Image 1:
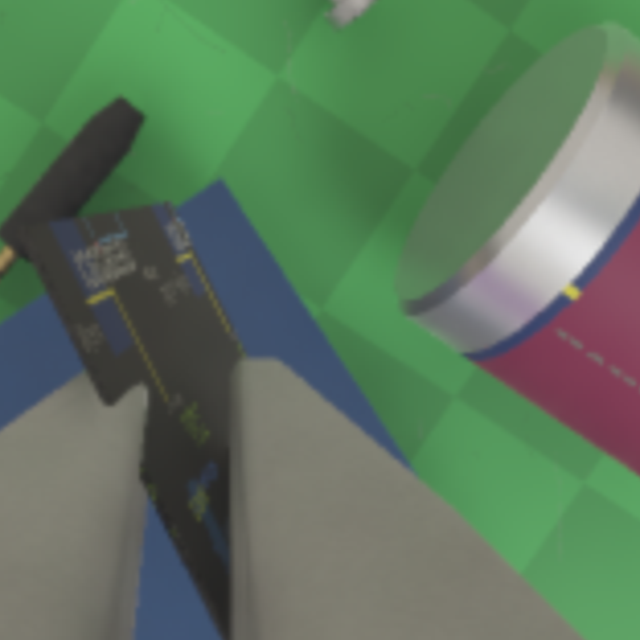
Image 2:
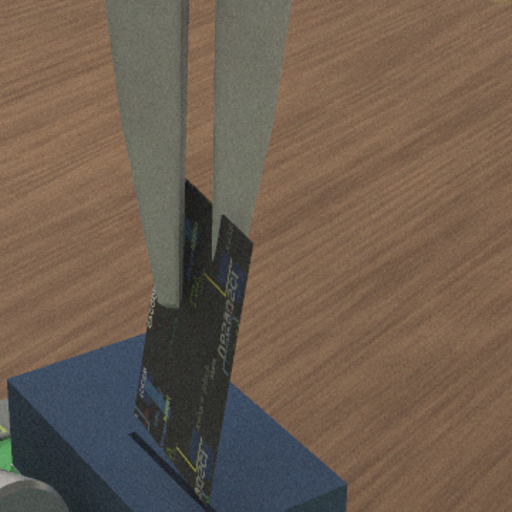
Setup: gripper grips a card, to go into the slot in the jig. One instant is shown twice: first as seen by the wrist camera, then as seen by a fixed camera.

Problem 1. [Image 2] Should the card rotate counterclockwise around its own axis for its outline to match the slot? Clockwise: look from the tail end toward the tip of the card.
yes

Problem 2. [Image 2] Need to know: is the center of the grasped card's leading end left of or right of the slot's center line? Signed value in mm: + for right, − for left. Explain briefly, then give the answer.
Tip at (169, 458), slot at (175, 476)
Gap along the axis ≈ 14.0 mm
Pushed straight in, it lands at (170, 494)
Its miss has a component of 5.7 px left
Scale that way ≈ 3.24 px/mm
Offset = 5.7 / 3.24 = 1.8 mm
Answer: -1.8

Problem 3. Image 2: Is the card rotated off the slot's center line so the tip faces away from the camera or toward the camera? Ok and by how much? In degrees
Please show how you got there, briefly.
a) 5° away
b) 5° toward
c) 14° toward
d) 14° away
If it were straight, the card would be seen about 53° from end-on
It's seen about 58° from end-on
Its tail end leans 58 - 53 = 5° away from the camera, so its tip points toward the camera
Answer: b

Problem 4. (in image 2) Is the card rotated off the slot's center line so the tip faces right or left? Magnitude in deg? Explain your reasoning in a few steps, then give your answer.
Tip at (169, 458)
50 mm back along its center line: (192, 313)
If it were straight, that would be at (167, 318)
The difference has a component of 25.1 px right
At about 3.44 px/mm, that's 25.1 / 3.44 = 7.3 mm
Its tail end leans asin(7.3 / 50) = 8° that way, so its tip points left
Answer: 8° left

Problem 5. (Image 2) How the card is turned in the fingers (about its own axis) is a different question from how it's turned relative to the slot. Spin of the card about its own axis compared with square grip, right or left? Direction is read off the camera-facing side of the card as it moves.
right

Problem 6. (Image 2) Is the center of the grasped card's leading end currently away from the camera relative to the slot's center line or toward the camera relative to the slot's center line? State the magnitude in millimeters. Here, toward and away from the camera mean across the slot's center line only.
9.3 mm toward

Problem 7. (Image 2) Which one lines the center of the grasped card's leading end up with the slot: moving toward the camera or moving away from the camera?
away

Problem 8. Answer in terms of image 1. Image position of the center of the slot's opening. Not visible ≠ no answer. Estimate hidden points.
(233, 403)

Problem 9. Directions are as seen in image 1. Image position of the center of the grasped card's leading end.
(243, 353)

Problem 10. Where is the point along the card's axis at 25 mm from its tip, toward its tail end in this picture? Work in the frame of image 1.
(225, 379)

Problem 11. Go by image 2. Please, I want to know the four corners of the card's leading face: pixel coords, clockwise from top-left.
(135, 415), (138, 415), (206, 503), (203, 503)

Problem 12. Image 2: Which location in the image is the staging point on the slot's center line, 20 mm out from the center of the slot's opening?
(175, 424)

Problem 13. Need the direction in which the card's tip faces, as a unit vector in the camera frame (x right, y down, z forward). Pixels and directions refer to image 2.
[-0.20, 0.92, 0.35]

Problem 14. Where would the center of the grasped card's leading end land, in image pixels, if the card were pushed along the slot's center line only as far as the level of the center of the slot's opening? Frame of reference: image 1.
(240, 349)
